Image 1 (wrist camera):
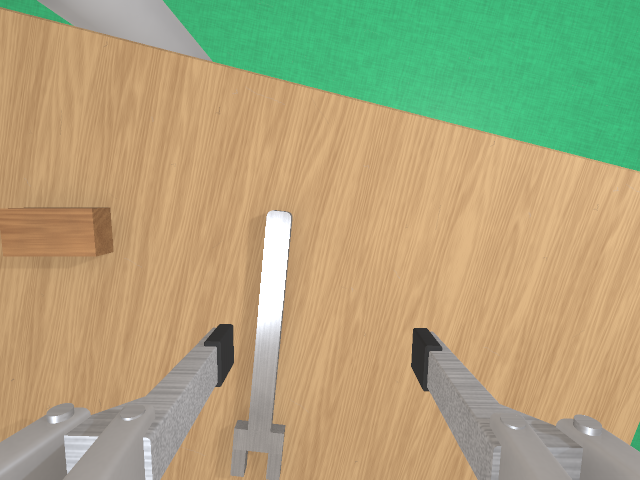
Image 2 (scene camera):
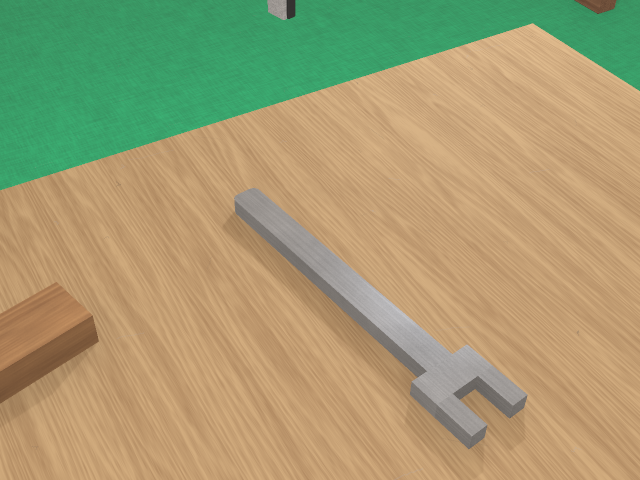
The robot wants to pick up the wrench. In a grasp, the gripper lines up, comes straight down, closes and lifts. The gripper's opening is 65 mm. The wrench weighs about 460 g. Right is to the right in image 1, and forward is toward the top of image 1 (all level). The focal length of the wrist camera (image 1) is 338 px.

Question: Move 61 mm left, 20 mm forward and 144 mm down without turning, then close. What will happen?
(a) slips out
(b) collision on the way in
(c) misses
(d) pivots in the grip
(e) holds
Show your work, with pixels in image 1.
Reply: Open fingertips: [204, 240] and [287, 241]
Their height above the table: 16 mm
Way in: clear.
Between the pads: nothing. They close 4 mm short of it.
Answer: c
